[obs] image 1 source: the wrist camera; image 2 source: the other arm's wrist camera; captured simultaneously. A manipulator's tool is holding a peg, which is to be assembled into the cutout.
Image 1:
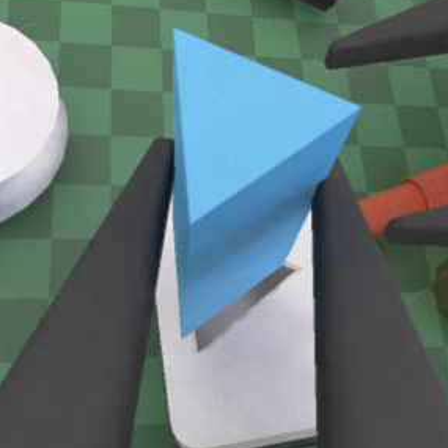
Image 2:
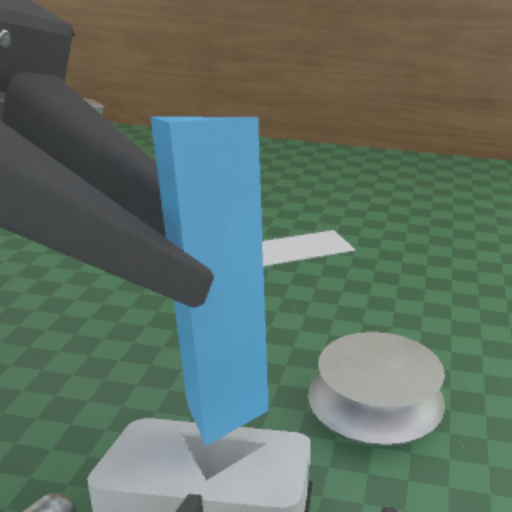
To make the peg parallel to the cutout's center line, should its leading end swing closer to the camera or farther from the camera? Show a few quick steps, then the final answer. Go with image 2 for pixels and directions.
If it were straight, the peg would be seen about 62° from end-on
It's seen about 60° from end-on
Its rear end leans 62 - 60 = 2° closer to the camera, so its leading end points farther from the camera
Answer: Closer

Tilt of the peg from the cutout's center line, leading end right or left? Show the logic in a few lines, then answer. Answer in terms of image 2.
Leading end at (220, 419)
50 mm back along its center line: (208, 284)
If it were straight, that would be at (217, 282)
The difference has a component of 9.0 px left
At about 3.16 px/mm, that's 9.0 / 3.16 = 2.8 mm
Its rear end leans asin(2.8 / 50) = 3° that way, so its leading end points right
Answer: Right

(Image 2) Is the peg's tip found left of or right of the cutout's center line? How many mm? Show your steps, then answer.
Leading end at (220, 419), cutout at (219, 449)
Gap along the axis ≈ 11.1 mm
Pushed straight in, it lands at (221, 445)
Its miss has a component of 2.3 px right
Scale that way ≈ 2.68 px/mm
Offset = 2.3 / 2.68 = 0.9 mm
Answer: 0.9 mm right

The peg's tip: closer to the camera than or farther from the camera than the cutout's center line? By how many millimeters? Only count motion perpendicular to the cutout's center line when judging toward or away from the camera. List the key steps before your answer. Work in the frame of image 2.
Image 2: leading end at (220, 419), cutout at (219, 449)
Image 1: leading end at (212, 270), cutout at (225, 281)
Let g be the gap along the axis, d the offset away from image 2's camera, and s the offset to the right in image 2
s ≈ 0.9 mm
In image 2 it looks 11.1 mm out along the axis: 0.86 g + 0.52 d = 11.1
In image 1 it looks -3.2 mm across the axis (right is positive): -0.91 d - 0.41 s = -3.2
Solving: g = 11.0 mm, d = 3.1 mm
Answer: 3.1 mm farther
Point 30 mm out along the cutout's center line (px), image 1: (226, 246)
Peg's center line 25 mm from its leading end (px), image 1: (218, 243)
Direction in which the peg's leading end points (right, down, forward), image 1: [-0.10, 0.47, 0.88]
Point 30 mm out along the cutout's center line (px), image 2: (217, 375)
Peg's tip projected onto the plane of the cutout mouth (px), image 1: (213, 282)

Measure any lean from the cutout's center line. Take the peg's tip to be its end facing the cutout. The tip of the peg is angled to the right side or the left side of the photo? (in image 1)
It is angled to the left side.

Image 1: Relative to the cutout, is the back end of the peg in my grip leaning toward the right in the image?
Yes
